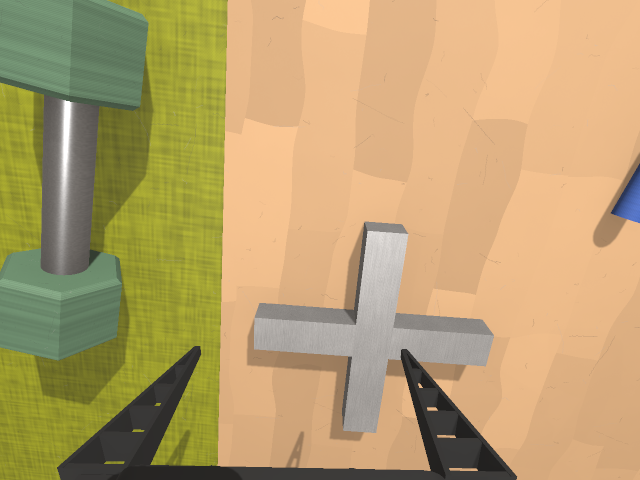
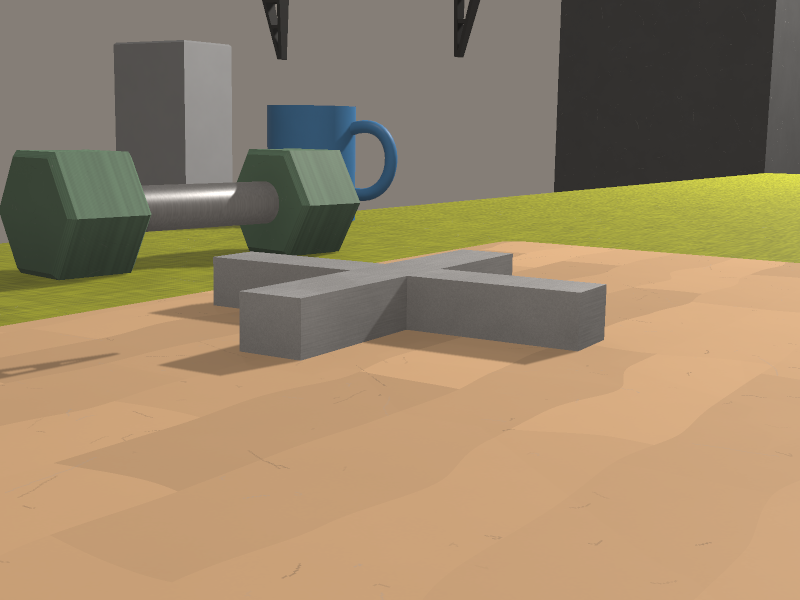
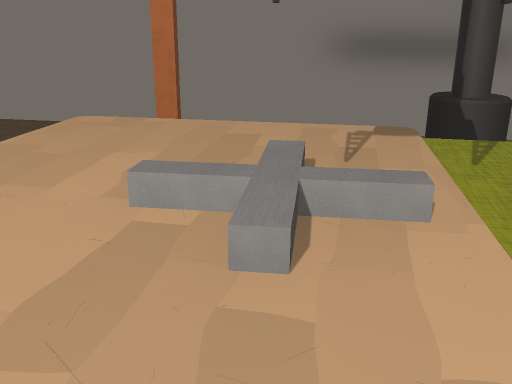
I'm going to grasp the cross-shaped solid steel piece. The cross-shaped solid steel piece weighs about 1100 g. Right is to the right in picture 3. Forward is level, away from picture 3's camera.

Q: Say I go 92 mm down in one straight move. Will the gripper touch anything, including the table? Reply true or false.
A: true
